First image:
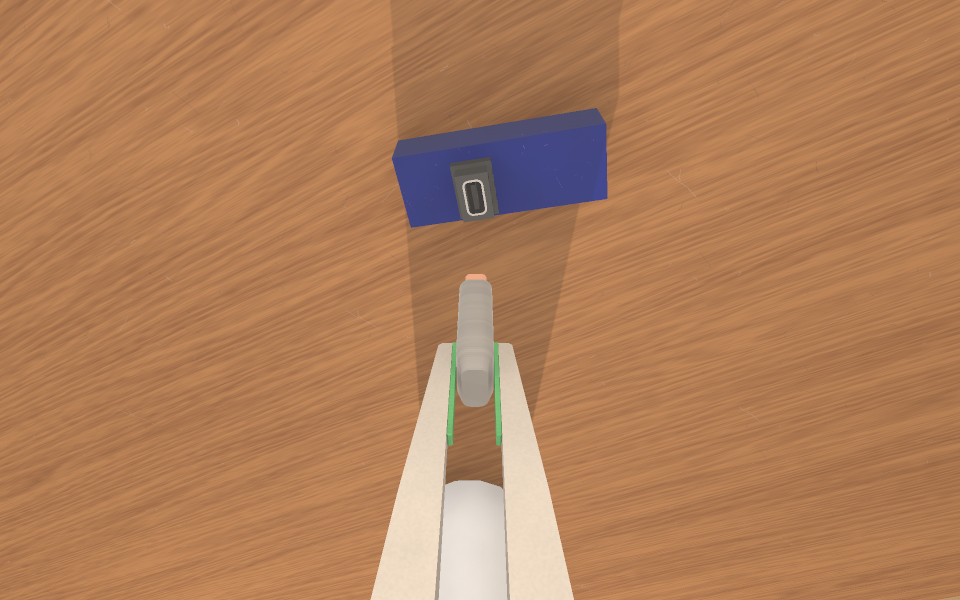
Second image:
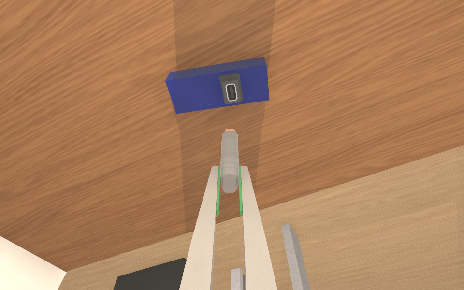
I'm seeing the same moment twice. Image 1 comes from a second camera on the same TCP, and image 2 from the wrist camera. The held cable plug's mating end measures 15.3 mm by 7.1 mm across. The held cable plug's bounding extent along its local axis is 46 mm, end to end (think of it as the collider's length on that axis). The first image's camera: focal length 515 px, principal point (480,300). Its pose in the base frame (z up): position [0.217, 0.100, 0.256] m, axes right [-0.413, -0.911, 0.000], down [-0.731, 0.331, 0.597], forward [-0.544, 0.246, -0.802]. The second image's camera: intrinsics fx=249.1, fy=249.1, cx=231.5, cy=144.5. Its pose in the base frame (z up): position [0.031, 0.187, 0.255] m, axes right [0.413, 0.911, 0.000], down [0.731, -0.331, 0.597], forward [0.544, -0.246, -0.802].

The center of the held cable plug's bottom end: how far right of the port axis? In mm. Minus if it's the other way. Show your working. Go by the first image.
Tip at (475,291), port at (474,198)
Gap along the axis ≈ 74.5 mm
Pushed straight in, it lands at (477,197)
Its miss has a component of 2.0 px right
Scale that way ≈ 2.16 px/mm
Offset = 2.0 / 2.16 = 0.9 mm
So: 0.9
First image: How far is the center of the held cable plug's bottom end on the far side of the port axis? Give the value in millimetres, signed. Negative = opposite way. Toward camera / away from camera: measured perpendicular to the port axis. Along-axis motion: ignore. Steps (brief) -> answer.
The first image: tip at (475,291), port at (474,198)
The second image: tip at (230,137), port at (231,92)
Let g be the gap along the axis, d the offset away from the first image's camera, and s the offset to the right in the first image
s ≈ 0.9 mm
In the first image it looks 31.8 mm out along the axis: 0.43 g + 0.9 d = 31.8
In the second image it looks 31.4 mm out along the axis: 0.42 g - 0.91 d - 0.01 s = 31.4
Solving: g = 74.4 mm, d = -0.2 mm
So: -0.2
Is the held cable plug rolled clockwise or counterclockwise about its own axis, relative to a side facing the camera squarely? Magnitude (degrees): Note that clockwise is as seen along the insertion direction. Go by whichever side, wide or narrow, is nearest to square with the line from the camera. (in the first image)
counterclockwise, 1°
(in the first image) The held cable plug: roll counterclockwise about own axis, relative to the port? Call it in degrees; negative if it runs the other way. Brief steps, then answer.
Across its tip, its midline runs from (465,291) to (486,291)
Matched to the port, that would run from (465,293) to (486,290)
So it's rolled about 9° clockwise
So: -9
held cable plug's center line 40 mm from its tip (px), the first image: (475,374)
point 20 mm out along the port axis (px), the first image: (474,218)
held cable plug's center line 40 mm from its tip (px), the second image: (229,177)
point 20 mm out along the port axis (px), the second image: (231,102)
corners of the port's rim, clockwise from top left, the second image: (226,85), (234,84), (236,99), (229,100)
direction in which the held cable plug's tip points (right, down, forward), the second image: [0.00, -0.60, 0.80]
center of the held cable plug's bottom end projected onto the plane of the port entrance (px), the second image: (230,92)
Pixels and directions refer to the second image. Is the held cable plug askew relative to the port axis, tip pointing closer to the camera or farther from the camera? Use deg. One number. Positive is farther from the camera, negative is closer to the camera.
0
